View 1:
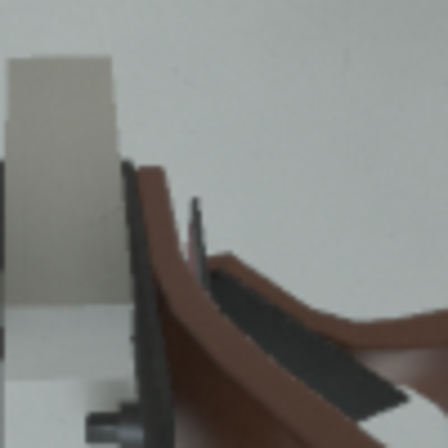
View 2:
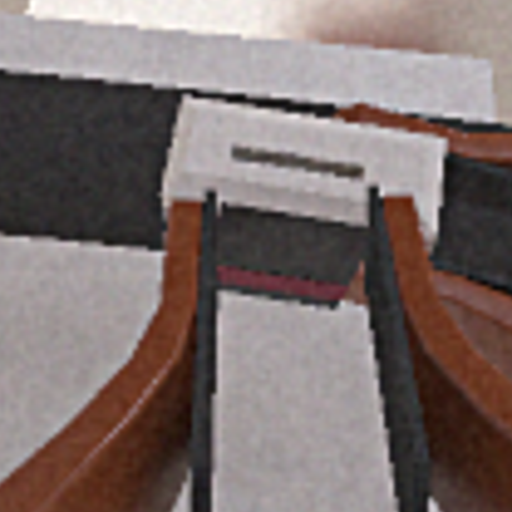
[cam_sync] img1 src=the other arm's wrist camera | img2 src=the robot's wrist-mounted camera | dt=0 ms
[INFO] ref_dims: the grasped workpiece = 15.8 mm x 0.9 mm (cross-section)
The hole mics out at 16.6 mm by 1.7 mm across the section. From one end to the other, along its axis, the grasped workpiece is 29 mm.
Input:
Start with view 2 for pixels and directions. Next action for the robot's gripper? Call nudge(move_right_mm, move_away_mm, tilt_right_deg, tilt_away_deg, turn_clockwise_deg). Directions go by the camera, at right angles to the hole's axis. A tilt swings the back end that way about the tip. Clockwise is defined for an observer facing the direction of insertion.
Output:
nudge(2.6, 16.6, -6, 0, 2)
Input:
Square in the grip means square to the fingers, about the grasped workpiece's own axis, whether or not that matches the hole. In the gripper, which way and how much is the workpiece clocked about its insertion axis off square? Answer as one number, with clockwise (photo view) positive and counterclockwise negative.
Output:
8.9°
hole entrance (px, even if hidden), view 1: [66, 245]
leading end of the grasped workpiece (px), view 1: [201, 245]
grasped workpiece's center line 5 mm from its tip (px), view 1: [198, 273]
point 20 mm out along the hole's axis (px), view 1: [64, 338]
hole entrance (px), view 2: [296, 162]
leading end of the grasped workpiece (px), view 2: [269, 295]
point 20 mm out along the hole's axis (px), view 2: [300, 98]
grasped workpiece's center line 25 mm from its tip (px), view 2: [295, 230]
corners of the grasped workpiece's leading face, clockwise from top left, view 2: [203, 280], [336, 302], [335, 309], [202, 288]
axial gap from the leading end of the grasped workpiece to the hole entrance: 1.2 mm
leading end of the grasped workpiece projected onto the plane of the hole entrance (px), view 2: [269, 297]
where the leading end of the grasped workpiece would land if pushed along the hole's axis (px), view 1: [202, 239]
